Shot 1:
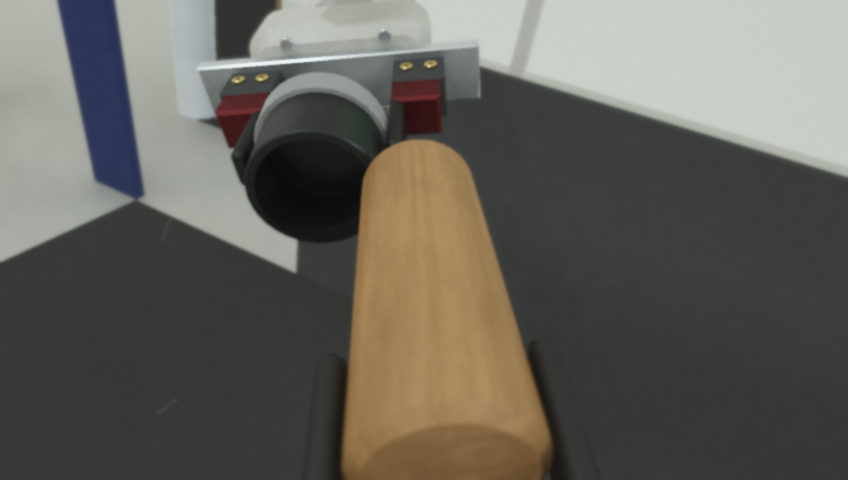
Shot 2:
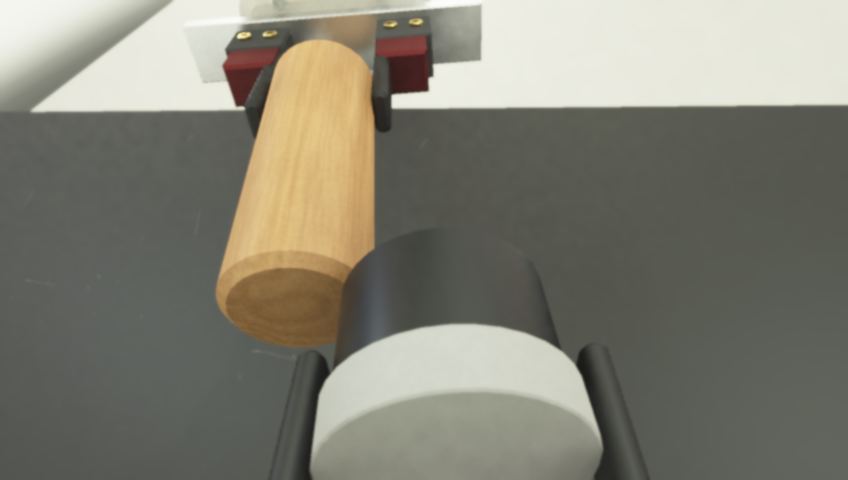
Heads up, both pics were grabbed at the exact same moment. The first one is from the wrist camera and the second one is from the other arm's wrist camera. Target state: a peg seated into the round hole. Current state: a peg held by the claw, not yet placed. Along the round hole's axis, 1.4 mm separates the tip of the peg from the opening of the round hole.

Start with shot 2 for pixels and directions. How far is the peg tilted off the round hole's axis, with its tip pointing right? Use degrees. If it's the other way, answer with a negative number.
+2
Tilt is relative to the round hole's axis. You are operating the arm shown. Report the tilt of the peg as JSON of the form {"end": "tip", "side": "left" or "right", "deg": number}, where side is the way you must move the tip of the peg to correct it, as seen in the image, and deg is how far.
{"end": "tip", "side": "left", "deg": 2}
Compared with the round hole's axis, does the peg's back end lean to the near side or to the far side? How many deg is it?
Near side, 6 degrees
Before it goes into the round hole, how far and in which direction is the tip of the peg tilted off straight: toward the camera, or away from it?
6° away from the camera
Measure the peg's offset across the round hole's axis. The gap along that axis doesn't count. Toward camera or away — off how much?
5.0 mm away from the camera.
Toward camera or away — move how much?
5.0 mm toward the camera.
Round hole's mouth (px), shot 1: x=315, y=192
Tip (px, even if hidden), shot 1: x=417, y=187
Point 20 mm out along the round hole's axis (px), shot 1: x=306, y=243
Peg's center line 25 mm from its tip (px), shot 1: x=423, y=243
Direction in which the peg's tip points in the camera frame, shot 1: [-0.07, -0.56, 0.82]
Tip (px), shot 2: x=295, y=311
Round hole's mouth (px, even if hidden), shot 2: x=441, y=303
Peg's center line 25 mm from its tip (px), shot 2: x=308, y=214
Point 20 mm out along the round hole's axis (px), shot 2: x=435, y=231
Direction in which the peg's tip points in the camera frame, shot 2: [0.07, 0.72, -0.69]
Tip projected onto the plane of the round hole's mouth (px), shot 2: x=294, y=317
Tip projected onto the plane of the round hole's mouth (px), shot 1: x=417, y=184
